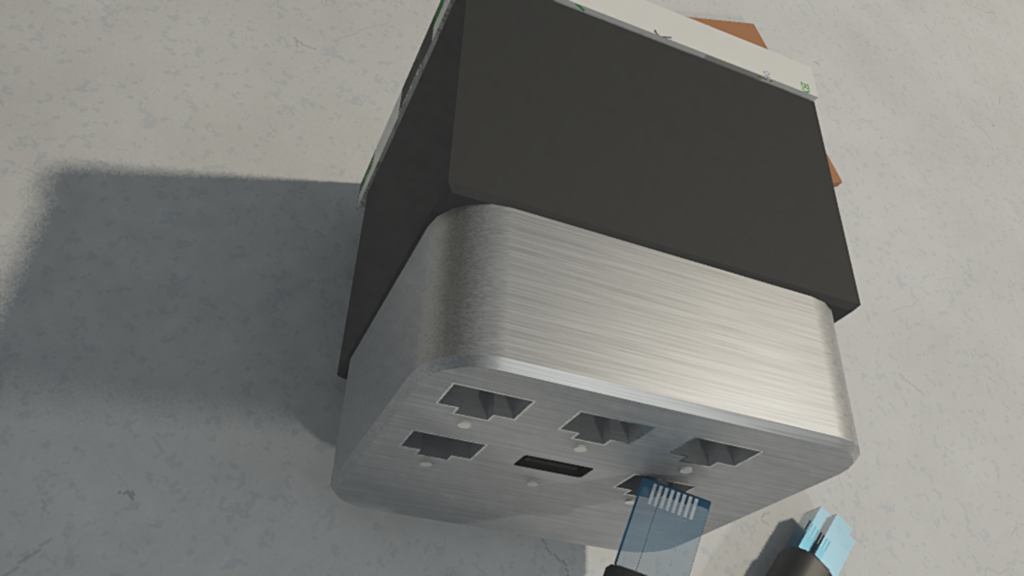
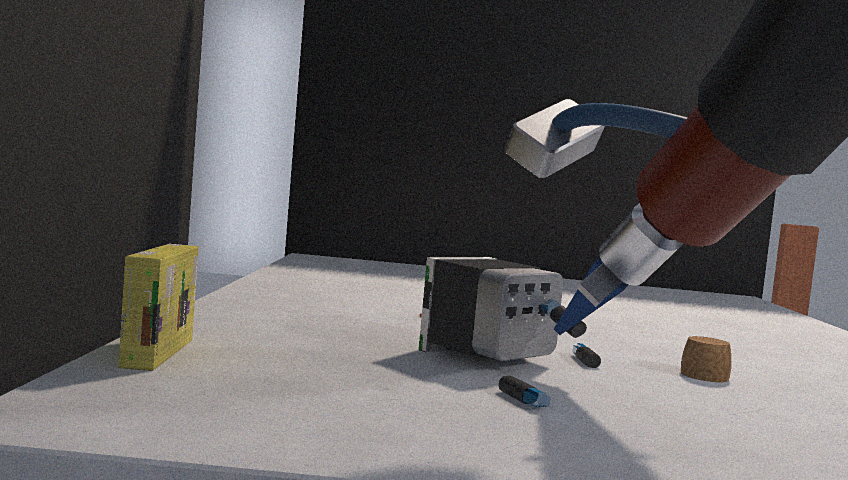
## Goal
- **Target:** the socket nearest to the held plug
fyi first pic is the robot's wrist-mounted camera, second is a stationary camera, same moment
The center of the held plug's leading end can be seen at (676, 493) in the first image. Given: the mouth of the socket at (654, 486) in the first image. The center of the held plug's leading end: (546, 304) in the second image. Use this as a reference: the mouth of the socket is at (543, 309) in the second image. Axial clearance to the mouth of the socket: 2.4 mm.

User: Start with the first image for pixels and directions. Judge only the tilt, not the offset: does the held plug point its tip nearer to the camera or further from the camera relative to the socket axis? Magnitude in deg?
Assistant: 5° nearer
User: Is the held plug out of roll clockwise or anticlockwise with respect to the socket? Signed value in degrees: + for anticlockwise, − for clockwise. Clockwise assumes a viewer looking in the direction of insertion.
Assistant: 30
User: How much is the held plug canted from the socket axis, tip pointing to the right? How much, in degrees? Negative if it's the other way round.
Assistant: 21
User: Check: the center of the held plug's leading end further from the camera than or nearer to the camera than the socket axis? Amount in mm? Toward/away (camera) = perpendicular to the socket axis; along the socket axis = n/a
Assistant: 3.3 mm nearer
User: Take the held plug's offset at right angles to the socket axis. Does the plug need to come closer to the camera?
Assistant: No.
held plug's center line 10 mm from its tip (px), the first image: (657, 550)
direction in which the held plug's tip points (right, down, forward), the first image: [0.38, -0.84, 0.38]
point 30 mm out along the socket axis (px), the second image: (573, 316)
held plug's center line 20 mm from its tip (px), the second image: (560, 315)
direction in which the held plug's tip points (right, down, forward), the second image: [-0.41, -0.37, 0.83]
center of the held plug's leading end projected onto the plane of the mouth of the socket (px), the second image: (544, 303)
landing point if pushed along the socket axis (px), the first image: (675, 479)
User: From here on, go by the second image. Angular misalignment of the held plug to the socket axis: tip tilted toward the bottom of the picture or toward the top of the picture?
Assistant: up
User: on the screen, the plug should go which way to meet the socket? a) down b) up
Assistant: a
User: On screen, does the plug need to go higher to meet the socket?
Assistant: No
